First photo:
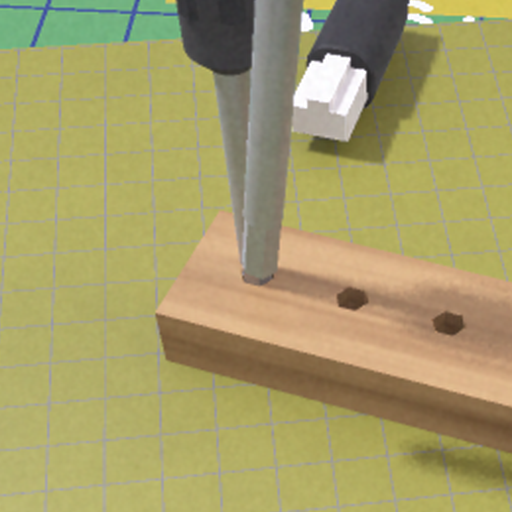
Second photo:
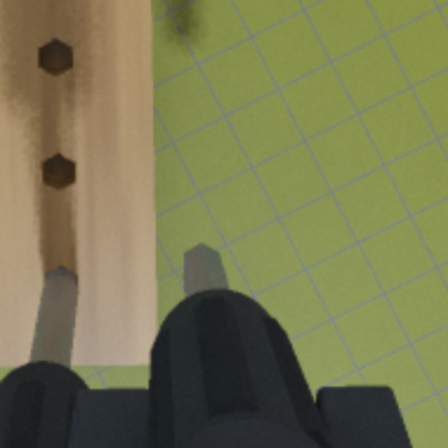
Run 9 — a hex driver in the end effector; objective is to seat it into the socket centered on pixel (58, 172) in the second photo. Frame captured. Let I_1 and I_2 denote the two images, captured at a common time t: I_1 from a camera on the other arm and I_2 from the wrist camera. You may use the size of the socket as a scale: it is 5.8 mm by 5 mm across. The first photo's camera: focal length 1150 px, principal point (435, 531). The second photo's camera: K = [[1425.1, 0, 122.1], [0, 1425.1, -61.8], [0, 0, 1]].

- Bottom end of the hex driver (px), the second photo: (201, 262)
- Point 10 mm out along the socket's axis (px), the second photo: (54, 191)
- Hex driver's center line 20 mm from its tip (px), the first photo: (267, 158)
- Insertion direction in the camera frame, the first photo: [-0.03, 0.56, 0.83]
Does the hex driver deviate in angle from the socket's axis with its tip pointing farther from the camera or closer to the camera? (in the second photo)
Farther
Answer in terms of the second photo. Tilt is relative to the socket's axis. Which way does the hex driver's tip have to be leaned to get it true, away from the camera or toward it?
Toward
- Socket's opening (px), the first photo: (352, 298)
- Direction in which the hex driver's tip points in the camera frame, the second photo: [0.02, 0.05, 1.00]
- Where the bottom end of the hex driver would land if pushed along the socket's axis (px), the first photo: (272, 372)
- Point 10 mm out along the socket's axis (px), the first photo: (350, 253)
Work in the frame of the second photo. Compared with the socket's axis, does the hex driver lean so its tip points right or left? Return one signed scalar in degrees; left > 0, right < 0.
-1
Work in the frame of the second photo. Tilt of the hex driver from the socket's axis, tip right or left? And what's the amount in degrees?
1 deg right
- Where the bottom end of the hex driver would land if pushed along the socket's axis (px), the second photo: (194, 212)
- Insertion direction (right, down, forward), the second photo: [0.01, -0.10, 0.99]
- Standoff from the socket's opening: 23.0 mm
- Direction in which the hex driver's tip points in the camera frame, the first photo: [-0.18, 0.52, 0.84]
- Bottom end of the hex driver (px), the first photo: (259, 266)
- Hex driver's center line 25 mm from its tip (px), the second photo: (208, 300)
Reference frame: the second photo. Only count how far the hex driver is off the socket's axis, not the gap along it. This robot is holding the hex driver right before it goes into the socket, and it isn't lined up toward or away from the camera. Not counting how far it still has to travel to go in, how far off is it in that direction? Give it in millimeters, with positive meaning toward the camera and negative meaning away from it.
-5.6 mm
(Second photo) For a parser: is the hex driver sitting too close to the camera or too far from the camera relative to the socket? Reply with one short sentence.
It is too far from the camera.
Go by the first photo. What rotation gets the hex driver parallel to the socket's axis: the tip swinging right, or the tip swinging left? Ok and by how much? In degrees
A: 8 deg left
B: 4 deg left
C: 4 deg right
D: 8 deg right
D
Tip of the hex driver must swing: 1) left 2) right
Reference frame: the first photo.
2
